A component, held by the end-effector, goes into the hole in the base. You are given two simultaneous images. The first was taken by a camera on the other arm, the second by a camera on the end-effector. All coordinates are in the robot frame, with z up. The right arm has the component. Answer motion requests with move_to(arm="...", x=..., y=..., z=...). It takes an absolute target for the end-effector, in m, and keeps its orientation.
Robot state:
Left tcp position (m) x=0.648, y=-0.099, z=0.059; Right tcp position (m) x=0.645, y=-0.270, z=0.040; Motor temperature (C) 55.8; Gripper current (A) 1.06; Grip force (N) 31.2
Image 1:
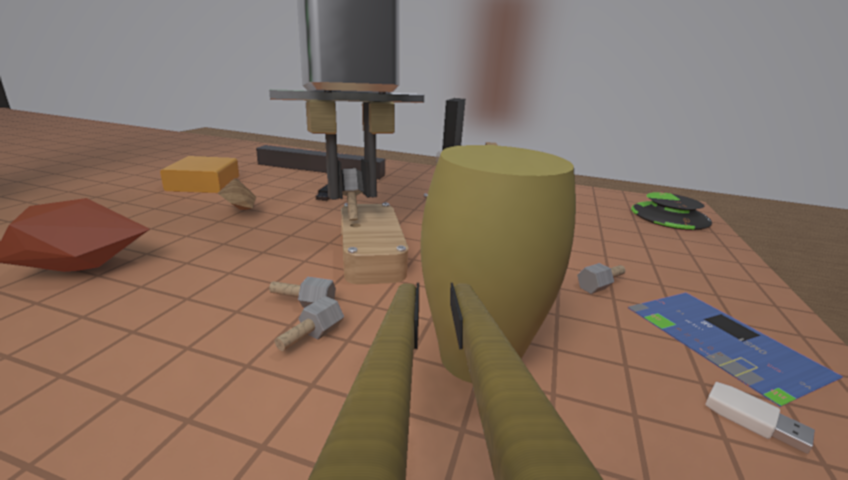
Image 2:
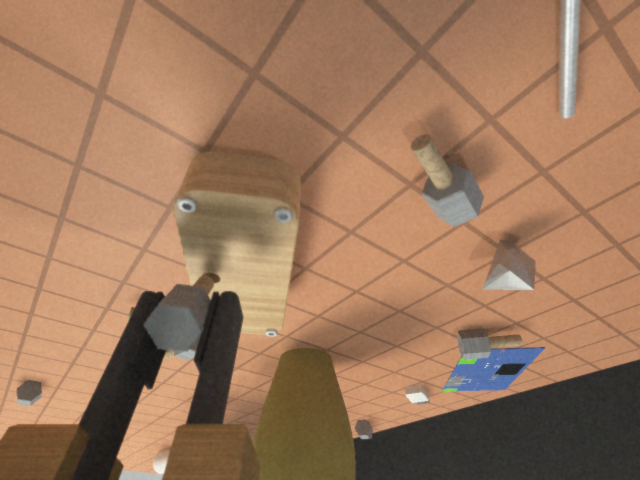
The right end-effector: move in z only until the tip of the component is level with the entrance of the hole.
move_to(arm="right", x=0.645, y=-0.270, z=0.036)

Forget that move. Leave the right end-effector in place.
move_to(arm="right", x=0.645, y=-0.270, z=0.040)

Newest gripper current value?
1.06 A
